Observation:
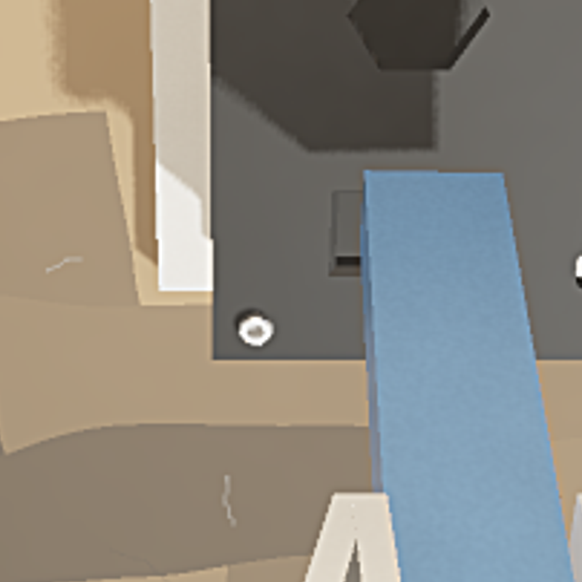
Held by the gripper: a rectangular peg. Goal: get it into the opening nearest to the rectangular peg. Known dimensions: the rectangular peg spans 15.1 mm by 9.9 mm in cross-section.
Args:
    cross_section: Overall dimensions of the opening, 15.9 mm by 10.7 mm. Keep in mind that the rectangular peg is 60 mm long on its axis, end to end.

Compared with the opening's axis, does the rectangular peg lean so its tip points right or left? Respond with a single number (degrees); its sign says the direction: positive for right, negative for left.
4

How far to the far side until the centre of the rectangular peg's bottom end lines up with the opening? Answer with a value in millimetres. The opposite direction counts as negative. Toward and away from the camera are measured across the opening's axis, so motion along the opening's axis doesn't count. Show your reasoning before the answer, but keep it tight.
Tip at (429, 206), opening at (403, 234)
Gap along the axis ≈ 9.2 mm
Pushed straight in, it lands at (420, 163)
Its miss has a component of 65.8 px to the near side
Scale that way ≈ 7.03 px/mm
Offset = 65.8 / 7.03 = 9.4 mm
So: 9.4

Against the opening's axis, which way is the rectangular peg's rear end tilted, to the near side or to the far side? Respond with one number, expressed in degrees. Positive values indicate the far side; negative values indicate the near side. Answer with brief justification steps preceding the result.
Tip at (429, 206)
30 mm back along its center line: (452, 410)
If it were straight, that would be at (467, 379)
The difference has a component of 29.1 px to the far side
At about 8.11 px/mm, that's 29.1 / 8.11 = 3.6 mm
Its rear end leans asin(3.6 / 30) = 7° that way, so its tip points to the near side
So: 7

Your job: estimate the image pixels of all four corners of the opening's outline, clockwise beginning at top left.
(339, 196), (472, 196), (465, 270), (335, 270)

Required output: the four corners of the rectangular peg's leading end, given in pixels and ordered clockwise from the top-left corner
(364, 170), (502, 173), (492, 240), (359, 237)

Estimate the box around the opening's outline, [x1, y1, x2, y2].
[335, 196, 472, 270]

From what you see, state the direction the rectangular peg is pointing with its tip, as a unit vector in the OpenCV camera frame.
[0.04, -0.61, 0.79]

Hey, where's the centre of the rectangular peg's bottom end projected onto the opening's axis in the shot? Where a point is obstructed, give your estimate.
(411, 278)
